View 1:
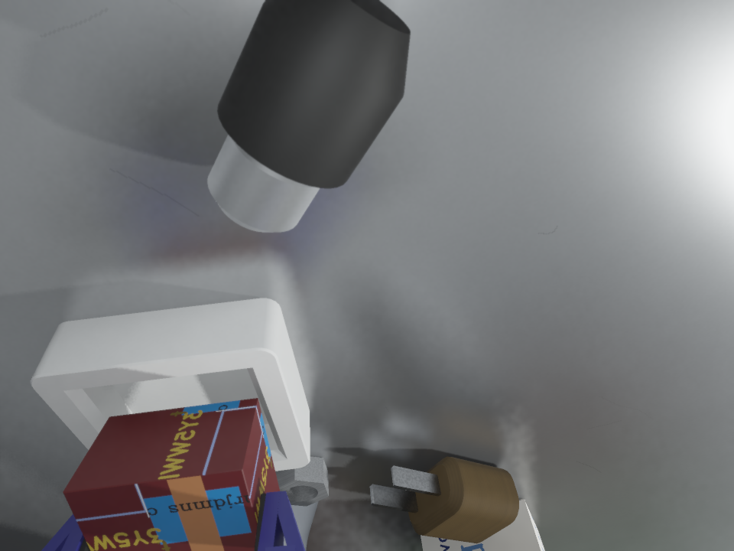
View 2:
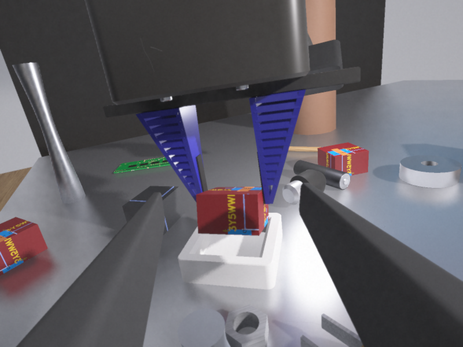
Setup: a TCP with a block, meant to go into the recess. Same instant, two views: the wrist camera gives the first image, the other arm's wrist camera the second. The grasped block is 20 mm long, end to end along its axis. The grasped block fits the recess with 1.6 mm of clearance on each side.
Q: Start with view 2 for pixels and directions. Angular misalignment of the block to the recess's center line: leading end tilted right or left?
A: left

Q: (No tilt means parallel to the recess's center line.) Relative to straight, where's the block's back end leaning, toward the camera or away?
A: It's leaning away from the camera.

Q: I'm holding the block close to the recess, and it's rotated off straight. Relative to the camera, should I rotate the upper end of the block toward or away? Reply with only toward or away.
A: toward

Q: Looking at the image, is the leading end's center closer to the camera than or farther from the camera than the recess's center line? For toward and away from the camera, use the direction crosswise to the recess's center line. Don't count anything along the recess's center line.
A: closer
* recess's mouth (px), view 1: (188, 429)
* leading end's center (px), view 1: (201, 462)
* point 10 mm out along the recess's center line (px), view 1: (180, 470)
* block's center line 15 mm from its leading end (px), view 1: (183, 519)
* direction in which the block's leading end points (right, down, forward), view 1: [-0.07, -0.39, 0.92]
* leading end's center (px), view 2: (235, 226)
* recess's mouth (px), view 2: (233, 233)
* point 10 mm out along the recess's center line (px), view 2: (231, 218)
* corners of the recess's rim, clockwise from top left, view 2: (213, 217), (267, 218), (258, 254), (193, 251)
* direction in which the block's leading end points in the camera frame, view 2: [0.04, 1.00, 0.06]
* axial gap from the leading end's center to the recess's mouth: 6.9 mm
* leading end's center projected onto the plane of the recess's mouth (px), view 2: (237, 237)
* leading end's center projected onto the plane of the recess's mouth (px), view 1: (206, 434)
